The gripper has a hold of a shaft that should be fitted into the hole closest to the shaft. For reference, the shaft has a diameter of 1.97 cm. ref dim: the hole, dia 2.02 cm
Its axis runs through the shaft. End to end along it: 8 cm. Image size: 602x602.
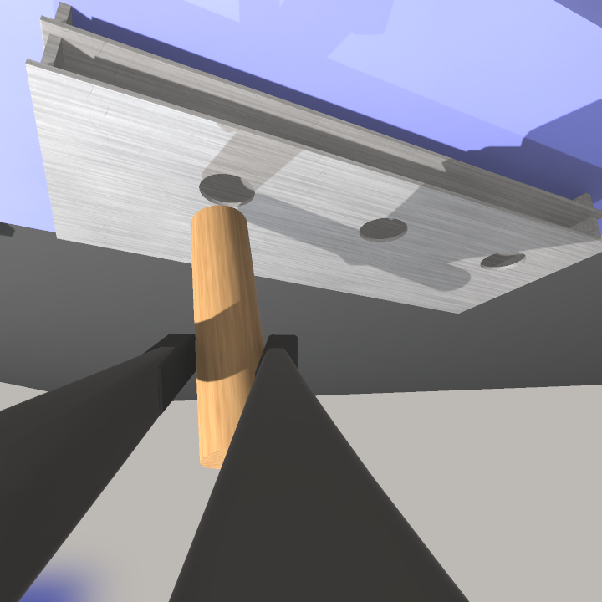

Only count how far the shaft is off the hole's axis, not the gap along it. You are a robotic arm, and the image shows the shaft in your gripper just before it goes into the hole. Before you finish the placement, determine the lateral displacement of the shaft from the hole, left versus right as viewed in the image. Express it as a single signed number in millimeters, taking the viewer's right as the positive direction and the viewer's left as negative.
-1.7 mm

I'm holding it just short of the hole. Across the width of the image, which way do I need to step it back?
To the right.

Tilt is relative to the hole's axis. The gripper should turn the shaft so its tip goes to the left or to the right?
So the tip goes to the right.

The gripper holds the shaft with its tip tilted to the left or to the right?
The tip is tilted to the left.

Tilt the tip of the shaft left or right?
Right

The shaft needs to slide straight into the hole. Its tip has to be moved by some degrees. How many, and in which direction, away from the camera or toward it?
14.2 degrees, toward the camera.

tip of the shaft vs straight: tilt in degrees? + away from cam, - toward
+14.2°
